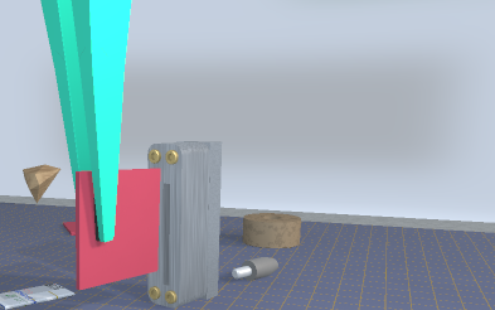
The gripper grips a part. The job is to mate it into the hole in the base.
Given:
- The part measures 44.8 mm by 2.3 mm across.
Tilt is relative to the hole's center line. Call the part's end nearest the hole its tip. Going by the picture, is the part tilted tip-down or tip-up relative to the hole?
tip-down
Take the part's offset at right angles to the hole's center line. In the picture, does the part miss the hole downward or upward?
It misses upward in the picture.
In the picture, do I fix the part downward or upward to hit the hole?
Fix it downward in the picture.
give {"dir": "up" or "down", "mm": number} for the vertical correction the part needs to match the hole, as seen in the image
{"dir": "down", "mm": 7.3}
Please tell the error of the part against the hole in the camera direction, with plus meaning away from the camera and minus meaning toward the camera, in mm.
-2.5 mm
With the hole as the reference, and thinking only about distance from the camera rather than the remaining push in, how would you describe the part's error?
Closer to the camera than the target
